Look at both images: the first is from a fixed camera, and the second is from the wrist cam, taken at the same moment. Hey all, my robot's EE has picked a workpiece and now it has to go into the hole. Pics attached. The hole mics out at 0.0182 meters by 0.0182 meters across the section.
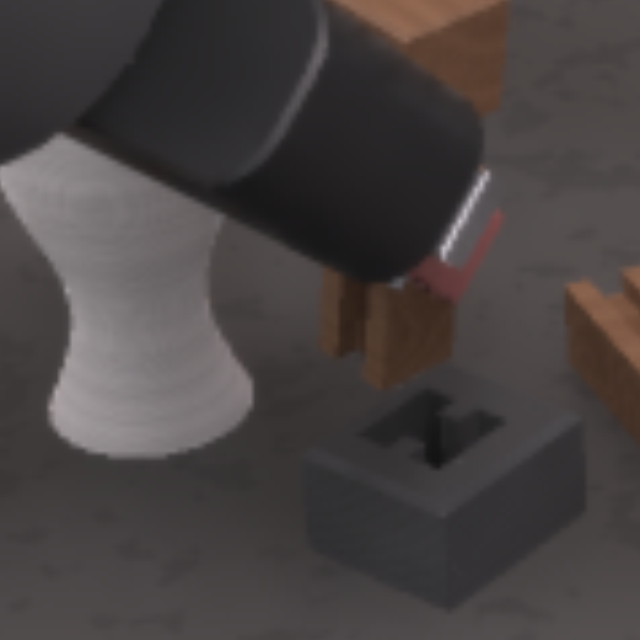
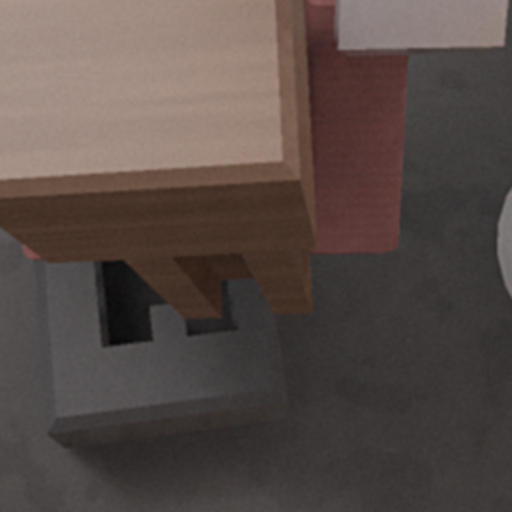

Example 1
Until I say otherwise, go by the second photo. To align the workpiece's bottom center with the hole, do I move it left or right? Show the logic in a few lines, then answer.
Bottom at (247, 254), hole at (162, 272)
Gap along the axis ≈ 9.4 mm
Pushed straight in, it lands at (245, 272)
Its miss has a component of 83.1 px right
Scale that way ≈ 7.4 px/mm
Offset = 83.1 / 7.4 = 11.2 mm
=> Left
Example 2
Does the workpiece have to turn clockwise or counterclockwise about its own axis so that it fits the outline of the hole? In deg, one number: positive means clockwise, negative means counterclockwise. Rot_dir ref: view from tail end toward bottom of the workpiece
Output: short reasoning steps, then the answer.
Across its bottom, its midline runs from (193, 257) to (301, 251)
Matched to the hole, that would run from (193, 263) to (301, 245)
So it's rolled about 6° clockwise
=> -6
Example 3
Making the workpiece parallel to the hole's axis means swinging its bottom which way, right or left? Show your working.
Bottom at (247, 254)
50 mm back along its center line: (181, 131)
If it were straight, that would be at (260, 106)
The difference has a component of 79.5 px left
At about 11.57 px/mm, that's 79.5 / 11.57 = 6.9 mm
Its tail end leans asin(6.9 / 50) = 8° that way, so its bottom points right
=> Left
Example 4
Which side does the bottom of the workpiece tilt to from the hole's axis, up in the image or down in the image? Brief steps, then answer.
Bottom at (247, 254)
50 mm back along its center line: (181, 131)
If it were straight, that would be at (260, 106)
The difference has a component of 22.9 px down in the image
At about 10.76 px/mm, that's 22.9 / 10.76 = 2.1 mm
Its tail end leans asin(2.1 / 50) = 2° that way, so its bottom points up in the image
=> Up
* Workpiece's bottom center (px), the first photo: (384, 357)
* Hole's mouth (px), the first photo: (432, 427)
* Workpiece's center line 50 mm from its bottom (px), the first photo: (401, 107)
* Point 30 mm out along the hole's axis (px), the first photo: (420, 275)
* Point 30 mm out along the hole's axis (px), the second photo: (150, 206)
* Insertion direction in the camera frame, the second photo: [0.00, 0.38, 0.93]
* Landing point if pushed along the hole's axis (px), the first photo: (388, 403)
